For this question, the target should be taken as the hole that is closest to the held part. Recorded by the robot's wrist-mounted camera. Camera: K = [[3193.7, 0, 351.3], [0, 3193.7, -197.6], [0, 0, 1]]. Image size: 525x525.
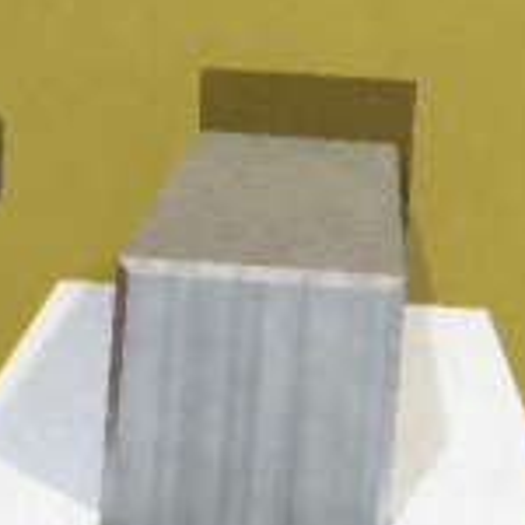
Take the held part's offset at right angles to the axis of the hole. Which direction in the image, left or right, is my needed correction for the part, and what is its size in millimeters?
Right, 0.7 mm
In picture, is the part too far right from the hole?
No
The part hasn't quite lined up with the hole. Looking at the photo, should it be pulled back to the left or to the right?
It should be pulled back to the right.
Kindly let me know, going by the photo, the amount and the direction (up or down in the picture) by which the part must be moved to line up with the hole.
Up, 2.3 mm
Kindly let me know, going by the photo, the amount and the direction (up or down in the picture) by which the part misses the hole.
Down, 2.3 mm
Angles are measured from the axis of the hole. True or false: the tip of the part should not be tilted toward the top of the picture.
False
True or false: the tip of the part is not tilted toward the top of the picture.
True
